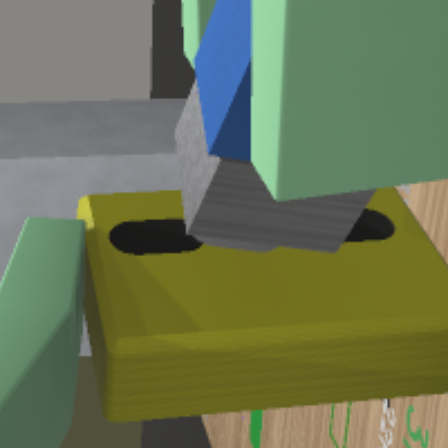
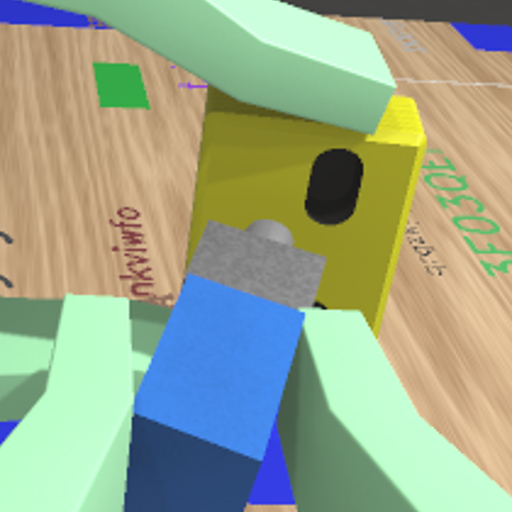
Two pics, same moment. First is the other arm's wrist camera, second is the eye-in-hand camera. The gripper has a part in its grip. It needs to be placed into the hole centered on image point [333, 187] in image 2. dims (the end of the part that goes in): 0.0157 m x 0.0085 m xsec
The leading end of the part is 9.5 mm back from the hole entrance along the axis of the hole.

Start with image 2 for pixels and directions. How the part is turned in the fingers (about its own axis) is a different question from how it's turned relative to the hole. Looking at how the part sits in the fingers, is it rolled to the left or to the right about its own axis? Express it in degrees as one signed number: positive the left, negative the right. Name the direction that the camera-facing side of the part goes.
-2

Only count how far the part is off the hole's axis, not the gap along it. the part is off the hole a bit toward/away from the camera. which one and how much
away, 6 mm

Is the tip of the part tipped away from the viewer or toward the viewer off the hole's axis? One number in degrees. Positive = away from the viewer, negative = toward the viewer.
-6

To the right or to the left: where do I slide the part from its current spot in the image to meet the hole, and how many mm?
To the right, 13 mm

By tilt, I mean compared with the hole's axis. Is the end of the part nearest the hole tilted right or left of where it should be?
right

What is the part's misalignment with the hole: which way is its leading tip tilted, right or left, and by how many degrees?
Right, 14 degrees

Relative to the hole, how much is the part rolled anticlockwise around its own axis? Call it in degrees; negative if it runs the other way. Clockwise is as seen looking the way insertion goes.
-5

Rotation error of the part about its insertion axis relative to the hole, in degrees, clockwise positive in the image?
+5
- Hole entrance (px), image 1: [157, 236]
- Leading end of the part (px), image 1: [233, 228]
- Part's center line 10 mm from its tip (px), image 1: [255, 184]
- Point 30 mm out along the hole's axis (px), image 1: [172, 77]
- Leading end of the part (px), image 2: [265, 251]
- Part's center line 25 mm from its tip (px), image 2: [229, 352]
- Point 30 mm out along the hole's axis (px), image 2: [346, 287]
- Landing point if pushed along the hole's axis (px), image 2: [265, 221]
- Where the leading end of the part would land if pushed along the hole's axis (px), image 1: [226, 276]
